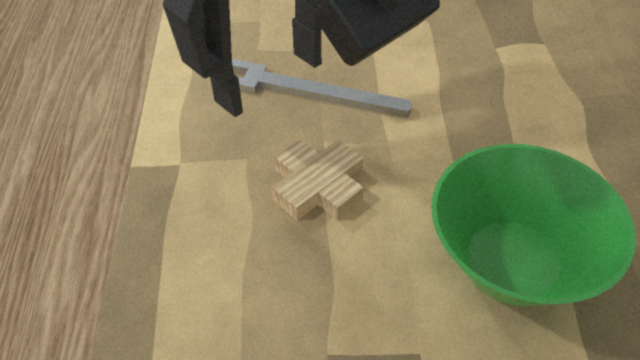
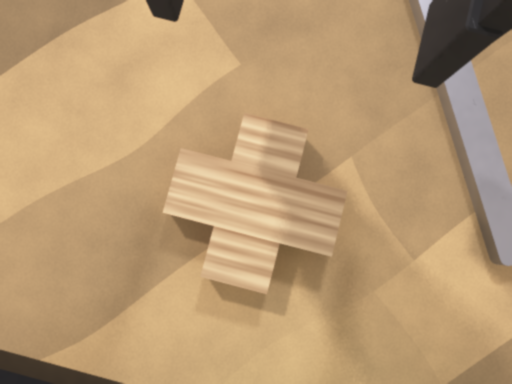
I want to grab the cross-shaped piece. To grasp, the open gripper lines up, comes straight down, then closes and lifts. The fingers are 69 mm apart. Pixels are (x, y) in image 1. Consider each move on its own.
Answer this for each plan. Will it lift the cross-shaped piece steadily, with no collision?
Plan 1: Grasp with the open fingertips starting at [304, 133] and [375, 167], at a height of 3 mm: Yes.
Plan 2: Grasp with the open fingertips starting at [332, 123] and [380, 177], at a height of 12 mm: Yes.
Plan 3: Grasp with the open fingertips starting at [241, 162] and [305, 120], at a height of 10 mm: No.
